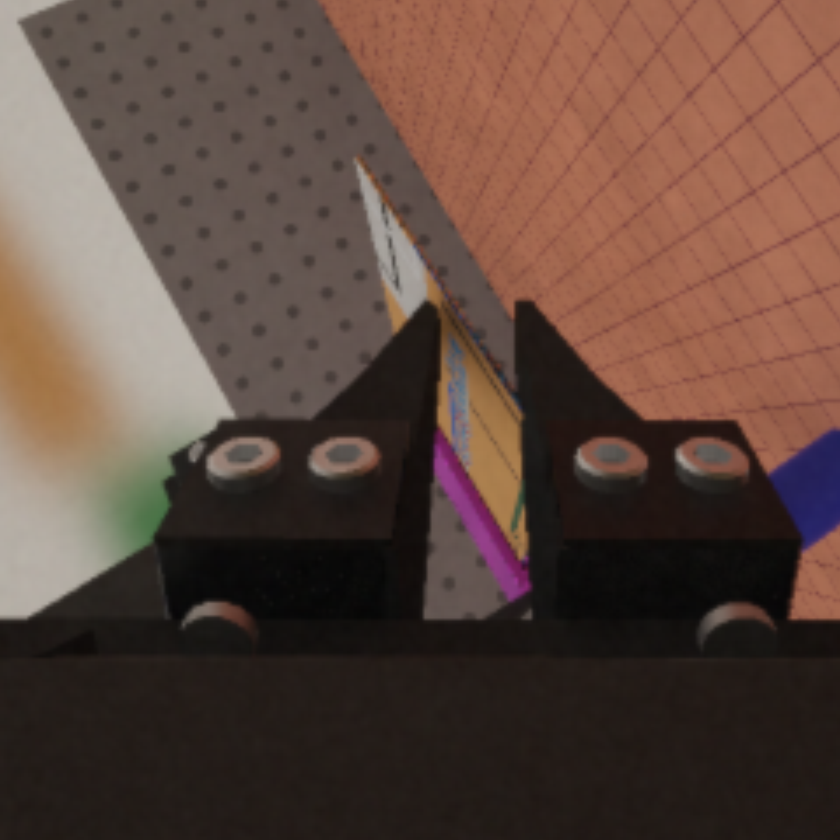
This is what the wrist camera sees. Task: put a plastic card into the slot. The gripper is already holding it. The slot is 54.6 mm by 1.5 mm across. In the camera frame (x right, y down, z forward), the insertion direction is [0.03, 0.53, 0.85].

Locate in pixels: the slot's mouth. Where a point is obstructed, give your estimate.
(469,471)

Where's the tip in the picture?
(459,454)

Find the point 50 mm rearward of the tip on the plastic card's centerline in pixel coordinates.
(455,384)

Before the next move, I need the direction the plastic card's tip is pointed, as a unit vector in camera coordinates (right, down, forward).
[0.00, 0.45, 0.89]

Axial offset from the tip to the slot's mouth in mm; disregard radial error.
Unclear at this size: probably 9 to 32 mm. A closer look would help.

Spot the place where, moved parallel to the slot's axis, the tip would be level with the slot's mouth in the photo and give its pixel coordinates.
(463,483)

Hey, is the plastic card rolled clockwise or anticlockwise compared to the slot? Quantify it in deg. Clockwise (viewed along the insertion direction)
anticlockwise, 1°

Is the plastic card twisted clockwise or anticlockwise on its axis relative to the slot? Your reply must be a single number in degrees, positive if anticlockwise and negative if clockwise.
1

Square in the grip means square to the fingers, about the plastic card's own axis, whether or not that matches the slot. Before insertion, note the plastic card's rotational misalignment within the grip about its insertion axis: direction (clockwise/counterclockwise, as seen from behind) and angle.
Counterclockwise, 31°

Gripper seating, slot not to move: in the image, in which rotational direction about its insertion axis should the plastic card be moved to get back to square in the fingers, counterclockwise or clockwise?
Clockwise

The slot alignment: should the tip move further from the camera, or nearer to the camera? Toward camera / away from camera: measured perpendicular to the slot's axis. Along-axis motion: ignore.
further

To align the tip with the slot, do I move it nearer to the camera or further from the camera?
further

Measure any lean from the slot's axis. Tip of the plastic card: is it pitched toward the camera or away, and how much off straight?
Away, 6°
